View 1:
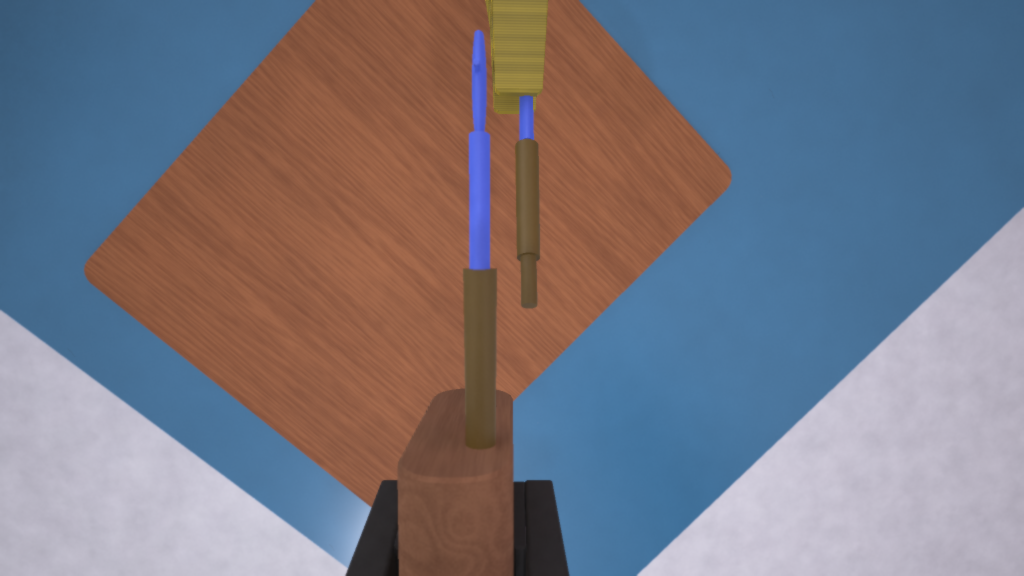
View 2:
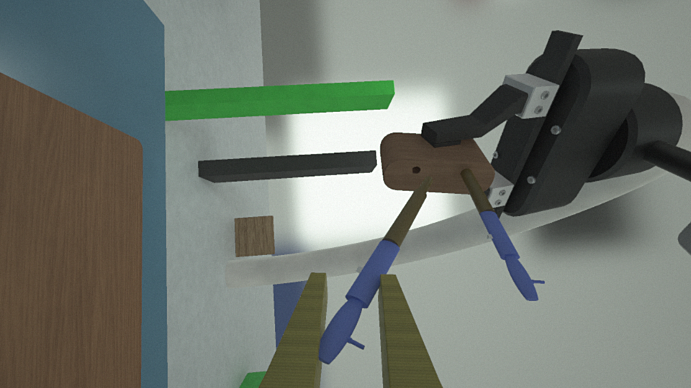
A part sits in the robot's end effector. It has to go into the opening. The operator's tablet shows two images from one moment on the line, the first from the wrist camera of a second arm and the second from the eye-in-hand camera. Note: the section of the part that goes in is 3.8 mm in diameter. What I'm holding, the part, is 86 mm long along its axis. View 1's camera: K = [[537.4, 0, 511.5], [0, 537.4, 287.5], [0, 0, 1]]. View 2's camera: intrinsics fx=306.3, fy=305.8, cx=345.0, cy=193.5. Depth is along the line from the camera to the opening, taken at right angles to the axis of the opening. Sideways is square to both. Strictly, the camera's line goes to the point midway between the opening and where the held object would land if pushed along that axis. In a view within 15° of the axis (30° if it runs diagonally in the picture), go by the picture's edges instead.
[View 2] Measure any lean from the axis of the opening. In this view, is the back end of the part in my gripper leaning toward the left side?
Yes
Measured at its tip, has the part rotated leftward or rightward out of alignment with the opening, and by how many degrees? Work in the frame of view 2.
Rightward, 24°
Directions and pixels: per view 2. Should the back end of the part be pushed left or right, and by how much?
Right, 24°
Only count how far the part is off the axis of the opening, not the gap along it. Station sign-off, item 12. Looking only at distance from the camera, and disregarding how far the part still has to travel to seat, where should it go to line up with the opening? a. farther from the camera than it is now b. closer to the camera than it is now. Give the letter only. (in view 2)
a
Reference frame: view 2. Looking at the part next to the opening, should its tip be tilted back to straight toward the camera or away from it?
Its tip should be tilted back toward the camera.
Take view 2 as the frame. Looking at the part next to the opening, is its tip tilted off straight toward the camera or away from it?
Its tip is tilted off away from the camera.
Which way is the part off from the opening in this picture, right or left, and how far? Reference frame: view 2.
Right, 4.1 mm
